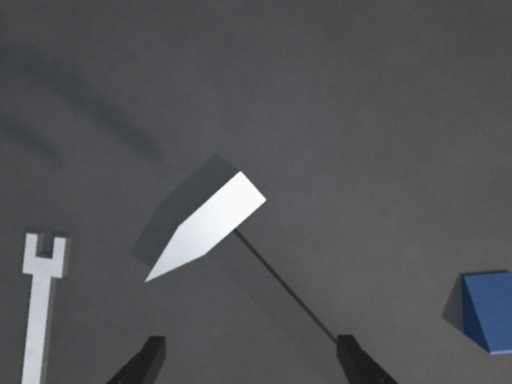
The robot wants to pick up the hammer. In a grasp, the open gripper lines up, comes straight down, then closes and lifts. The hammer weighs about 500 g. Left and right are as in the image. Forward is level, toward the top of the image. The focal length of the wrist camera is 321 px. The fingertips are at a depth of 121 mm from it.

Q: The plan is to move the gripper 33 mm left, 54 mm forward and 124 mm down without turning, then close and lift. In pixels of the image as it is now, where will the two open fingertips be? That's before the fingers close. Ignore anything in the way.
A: [164, 187] and [250, 187]

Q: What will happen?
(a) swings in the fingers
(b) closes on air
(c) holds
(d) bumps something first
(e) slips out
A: d
